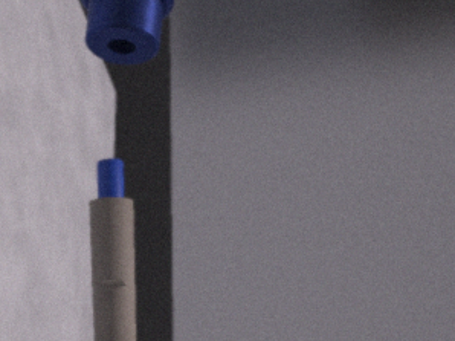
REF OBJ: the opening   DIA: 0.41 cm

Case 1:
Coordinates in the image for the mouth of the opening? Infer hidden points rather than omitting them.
(121, 47)
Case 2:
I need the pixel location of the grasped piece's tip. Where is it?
(109, 161)
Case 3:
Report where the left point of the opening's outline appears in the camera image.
(107, 45)
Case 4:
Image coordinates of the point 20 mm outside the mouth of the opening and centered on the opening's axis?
(107, 180)
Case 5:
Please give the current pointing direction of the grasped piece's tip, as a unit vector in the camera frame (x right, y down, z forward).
[-0.03, -1.00, 0.08]
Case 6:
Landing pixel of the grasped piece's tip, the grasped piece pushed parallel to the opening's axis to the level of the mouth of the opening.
(122, 38)
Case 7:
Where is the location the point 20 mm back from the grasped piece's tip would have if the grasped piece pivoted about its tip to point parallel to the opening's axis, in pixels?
(94, 306)
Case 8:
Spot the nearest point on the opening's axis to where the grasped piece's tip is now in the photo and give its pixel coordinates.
(109, 167)
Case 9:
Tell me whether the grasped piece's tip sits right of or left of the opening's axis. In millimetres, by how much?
0.0 mm
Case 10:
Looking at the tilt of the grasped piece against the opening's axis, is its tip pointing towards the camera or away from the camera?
towards
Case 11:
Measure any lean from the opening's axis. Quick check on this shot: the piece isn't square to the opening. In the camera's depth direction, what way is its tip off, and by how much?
Toward the camera, 4°
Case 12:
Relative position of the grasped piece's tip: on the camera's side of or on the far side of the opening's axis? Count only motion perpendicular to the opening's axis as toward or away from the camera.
camera's side
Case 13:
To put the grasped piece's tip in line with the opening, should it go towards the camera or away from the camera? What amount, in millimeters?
away, 2.3 mm
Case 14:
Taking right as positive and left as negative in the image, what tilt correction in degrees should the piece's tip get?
7°
